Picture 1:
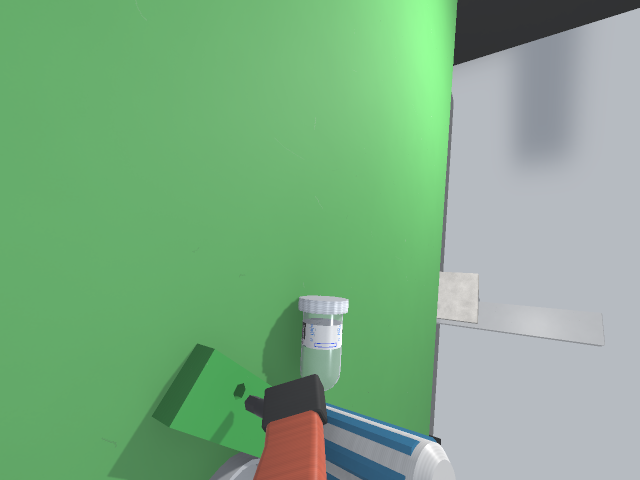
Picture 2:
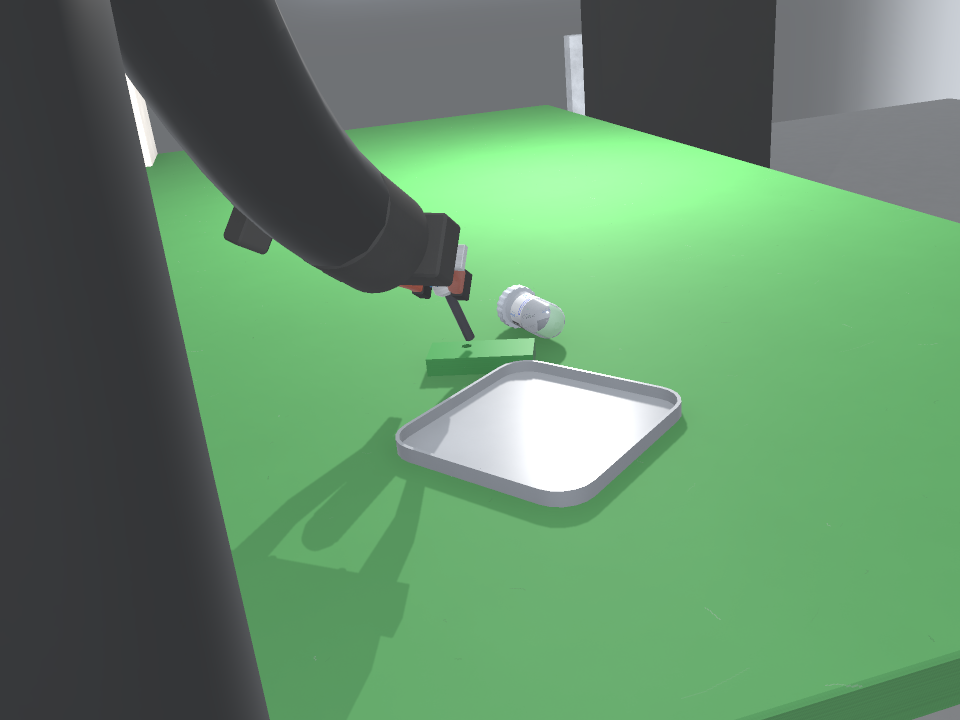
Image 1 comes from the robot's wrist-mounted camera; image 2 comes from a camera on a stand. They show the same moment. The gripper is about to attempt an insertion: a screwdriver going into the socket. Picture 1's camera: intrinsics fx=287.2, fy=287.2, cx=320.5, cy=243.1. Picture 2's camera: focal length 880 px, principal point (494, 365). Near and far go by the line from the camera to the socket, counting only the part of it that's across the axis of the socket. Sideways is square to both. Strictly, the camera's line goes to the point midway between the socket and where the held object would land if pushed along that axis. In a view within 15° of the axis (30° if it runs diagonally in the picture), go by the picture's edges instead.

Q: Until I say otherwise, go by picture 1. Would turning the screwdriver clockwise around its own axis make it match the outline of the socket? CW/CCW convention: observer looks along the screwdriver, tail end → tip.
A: No
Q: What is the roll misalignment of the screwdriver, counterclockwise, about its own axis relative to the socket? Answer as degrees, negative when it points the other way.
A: -16
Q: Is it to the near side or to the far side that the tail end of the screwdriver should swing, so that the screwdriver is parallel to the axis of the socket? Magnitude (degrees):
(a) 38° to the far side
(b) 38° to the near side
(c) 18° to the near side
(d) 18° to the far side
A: d
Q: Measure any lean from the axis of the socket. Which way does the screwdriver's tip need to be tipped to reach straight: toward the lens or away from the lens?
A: Toward the lens, by 18°.
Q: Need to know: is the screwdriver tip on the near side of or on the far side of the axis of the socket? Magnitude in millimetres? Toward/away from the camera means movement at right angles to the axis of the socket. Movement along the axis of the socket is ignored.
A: Far side, 3.8 mm
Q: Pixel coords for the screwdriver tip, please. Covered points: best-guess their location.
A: (250, 402)
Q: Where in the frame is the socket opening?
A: (239, 391)
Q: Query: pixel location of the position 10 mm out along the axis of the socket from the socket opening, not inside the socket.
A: (253, 397)
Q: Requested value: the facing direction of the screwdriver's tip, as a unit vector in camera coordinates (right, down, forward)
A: [-0.66, 0.19, 0.73]
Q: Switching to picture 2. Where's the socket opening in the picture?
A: (466, 346)
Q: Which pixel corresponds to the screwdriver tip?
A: (470, 339)
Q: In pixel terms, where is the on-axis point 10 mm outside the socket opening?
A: (465, 333)
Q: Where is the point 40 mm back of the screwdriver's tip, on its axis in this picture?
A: (448, 293)
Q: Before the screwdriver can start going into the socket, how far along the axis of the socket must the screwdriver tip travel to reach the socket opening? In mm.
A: 6.4 mm
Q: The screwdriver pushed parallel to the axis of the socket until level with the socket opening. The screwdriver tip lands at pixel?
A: (471, 347)
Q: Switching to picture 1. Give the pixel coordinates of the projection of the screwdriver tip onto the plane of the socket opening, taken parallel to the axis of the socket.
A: (241, 398)
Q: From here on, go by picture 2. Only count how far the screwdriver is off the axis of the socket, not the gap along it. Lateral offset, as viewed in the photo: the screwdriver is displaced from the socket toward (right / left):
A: Right
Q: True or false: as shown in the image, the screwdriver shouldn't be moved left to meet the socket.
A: False
